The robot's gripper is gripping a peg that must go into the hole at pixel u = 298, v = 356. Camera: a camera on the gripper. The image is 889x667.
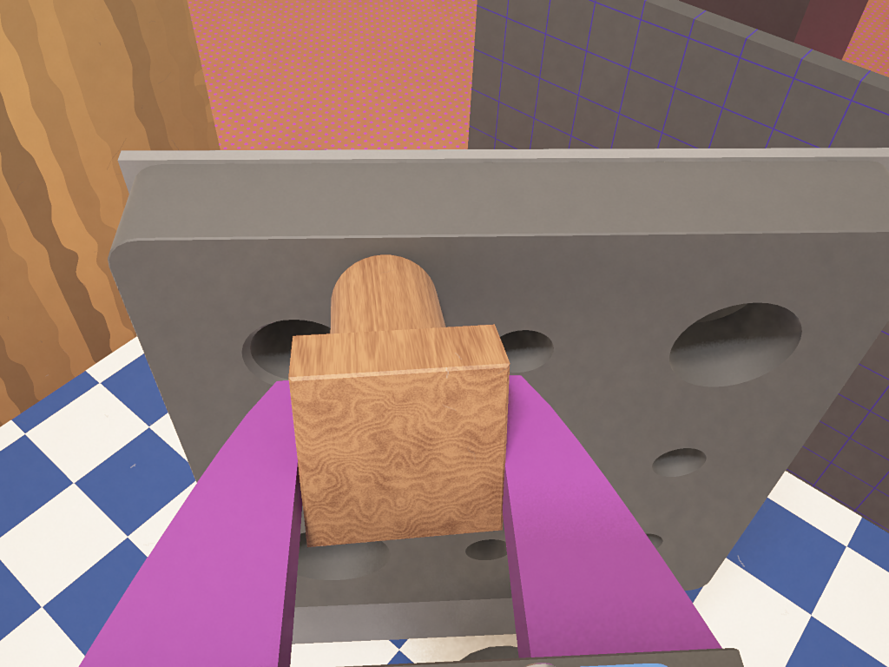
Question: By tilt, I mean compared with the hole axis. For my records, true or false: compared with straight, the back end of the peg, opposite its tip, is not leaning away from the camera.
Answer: True
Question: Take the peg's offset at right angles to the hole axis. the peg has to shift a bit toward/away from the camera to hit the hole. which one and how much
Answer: away, 28.3 mm
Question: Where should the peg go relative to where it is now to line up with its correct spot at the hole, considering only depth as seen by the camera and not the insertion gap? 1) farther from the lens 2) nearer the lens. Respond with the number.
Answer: 1
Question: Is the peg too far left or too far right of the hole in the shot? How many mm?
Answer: Right, 21.5 mm
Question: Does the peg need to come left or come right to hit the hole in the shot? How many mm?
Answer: Left, 21.5 mm
